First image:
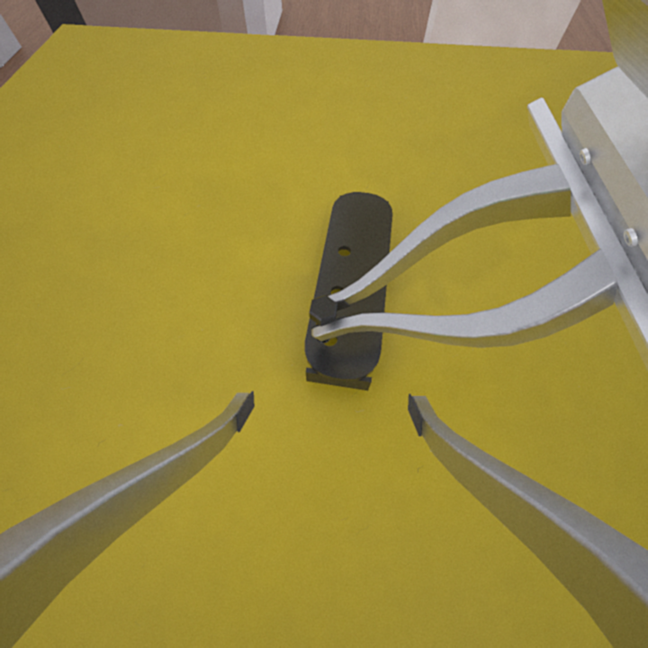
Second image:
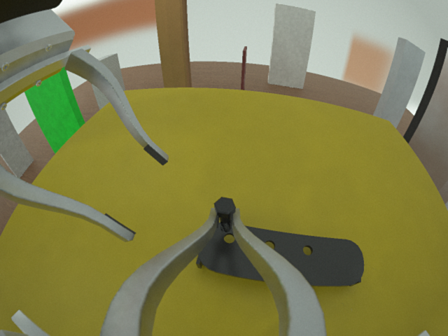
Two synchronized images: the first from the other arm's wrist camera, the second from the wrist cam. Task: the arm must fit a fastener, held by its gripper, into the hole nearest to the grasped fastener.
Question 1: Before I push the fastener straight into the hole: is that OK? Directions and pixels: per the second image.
Not yet. Tilt the fastener's top 2° to the right, pivoting on its tip. Shift the fastener 3.6 mm to the right and 3.9 mm nearer to the camera. Then push it straight in.
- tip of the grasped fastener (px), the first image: [323, 337]
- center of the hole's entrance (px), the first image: [329, 339]
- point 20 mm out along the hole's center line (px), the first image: [330, 322]
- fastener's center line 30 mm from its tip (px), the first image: [323, 311]
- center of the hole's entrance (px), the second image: [229, 238]
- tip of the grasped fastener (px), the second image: [225, 228]
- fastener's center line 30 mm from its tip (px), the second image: [224, 208]
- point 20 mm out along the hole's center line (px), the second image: [230, 227]
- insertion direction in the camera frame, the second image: [0.00, 0.70, 0.72]
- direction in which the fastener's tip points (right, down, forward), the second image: [0.03, 0.70, 0.71]
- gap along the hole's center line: 9.5 mm
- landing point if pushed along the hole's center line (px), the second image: [225, 233]
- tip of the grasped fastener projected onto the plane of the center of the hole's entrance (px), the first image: [323, 344]
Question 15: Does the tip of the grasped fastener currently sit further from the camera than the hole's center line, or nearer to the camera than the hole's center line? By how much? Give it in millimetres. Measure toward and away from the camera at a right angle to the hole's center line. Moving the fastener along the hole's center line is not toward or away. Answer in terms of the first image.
nearer, 3.7 mm
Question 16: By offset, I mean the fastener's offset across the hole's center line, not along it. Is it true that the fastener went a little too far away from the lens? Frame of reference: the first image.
No
